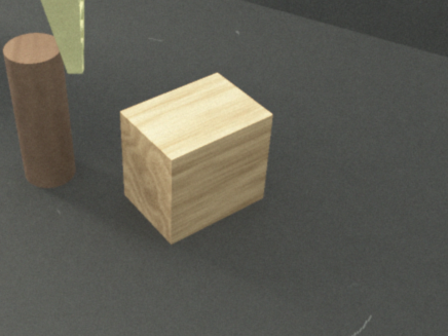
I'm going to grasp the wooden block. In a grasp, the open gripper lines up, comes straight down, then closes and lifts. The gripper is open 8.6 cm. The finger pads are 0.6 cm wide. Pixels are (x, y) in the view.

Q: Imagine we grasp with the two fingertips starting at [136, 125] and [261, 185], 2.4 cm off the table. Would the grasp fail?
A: No
